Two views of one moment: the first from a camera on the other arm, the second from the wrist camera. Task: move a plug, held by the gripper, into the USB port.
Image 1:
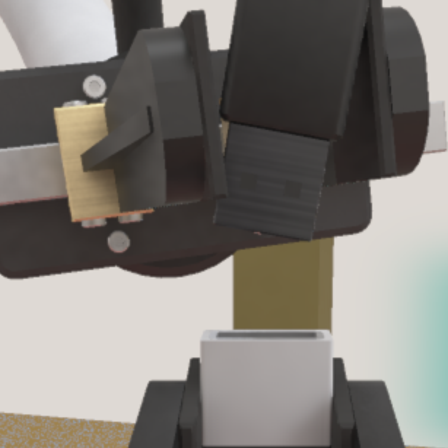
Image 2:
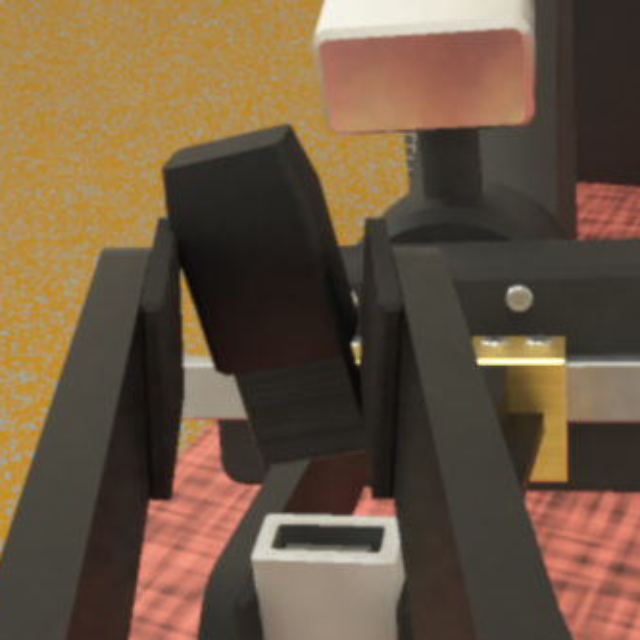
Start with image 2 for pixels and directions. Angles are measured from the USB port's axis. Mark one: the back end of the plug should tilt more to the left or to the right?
right
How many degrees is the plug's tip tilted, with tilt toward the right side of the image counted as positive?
10°
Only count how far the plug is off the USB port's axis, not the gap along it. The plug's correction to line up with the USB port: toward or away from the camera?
Away
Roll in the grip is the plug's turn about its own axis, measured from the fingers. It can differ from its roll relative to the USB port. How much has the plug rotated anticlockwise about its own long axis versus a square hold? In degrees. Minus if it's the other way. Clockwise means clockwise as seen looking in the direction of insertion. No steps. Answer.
-11
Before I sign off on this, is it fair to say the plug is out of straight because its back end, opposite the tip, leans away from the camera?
Yes
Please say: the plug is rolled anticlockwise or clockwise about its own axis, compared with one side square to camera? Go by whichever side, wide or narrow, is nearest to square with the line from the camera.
Clockwise
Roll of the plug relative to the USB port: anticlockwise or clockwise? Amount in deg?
Anticlockwise, 1 degree
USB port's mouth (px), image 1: (266,335)
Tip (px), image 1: (261,232)
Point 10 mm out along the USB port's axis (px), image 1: (266,253)
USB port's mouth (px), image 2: (328,538)
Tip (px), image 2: (320,449)
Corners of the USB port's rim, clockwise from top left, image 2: (278,523), (386,526), (380,553), (269,549)
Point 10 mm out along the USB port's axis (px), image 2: (319,461)
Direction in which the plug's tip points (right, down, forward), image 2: [0.28, 0.90, 0.35]
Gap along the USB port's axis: 12.4 mm
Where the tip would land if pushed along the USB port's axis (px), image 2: (331,545)
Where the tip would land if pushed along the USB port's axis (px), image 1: (262,333)
